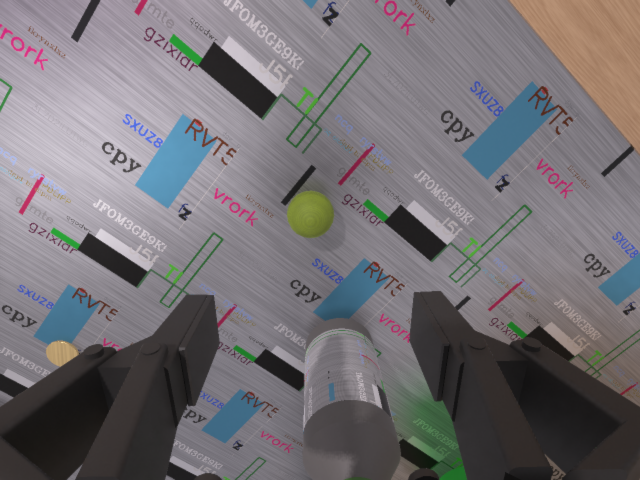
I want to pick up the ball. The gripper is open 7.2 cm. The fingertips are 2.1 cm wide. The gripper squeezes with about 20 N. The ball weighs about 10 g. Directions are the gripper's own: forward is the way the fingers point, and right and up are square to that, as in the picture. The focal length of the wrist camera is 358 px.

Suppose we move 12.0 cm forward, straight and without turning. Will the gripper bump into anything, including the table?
No

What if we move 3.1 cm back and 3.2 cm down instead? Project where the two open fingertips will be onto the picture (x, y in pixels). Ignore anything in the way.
(203, 459) and (427, 454)

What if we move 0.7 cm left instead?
(197, 319) and (391, 316)
